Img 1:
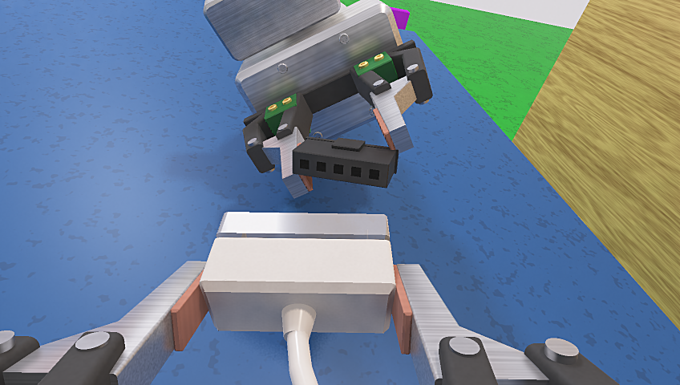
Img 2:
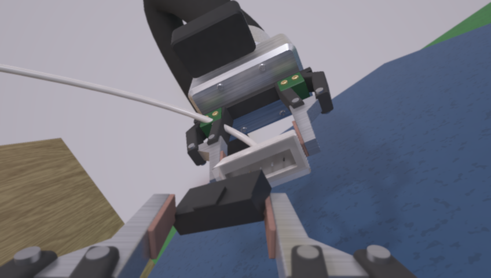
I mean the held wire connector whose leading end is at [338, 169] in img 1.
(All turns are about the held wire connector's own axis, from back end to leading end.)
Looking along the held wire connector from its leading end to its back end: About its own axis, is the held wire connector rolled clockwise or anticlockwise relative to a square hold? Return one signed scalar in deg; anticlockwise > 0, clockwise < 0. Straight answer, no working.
-28
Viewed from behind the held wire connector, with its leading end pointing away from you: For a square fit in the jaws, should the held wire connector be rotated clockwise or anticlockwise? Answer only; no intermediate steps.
clockwise
